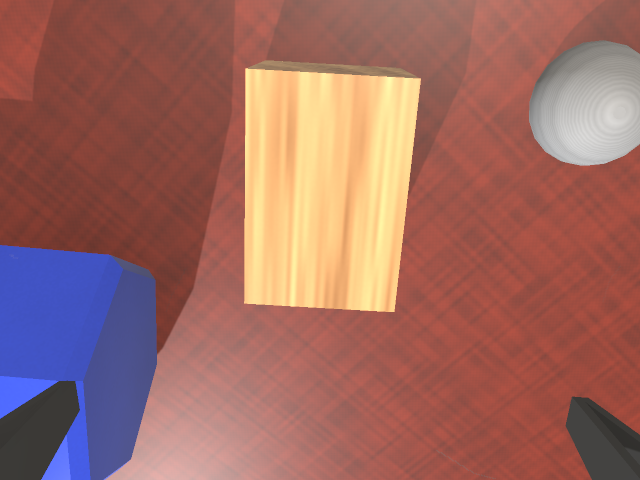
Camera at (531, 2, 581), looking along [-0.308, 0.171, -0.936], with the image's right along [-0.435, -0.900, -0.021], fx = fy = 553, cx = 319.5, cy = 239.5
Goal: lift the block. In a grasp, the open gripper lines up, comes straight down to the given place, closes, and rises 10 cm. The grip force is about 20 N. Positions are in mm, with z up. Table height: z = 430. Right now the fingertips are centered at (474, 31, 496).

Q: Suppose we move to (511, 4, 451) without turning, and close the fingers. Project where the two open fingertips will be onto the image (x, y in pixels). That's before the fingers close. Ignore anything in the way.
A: (168, 112) and (559, 122)

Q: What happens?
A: It's held firmly, and lifts cleanly.
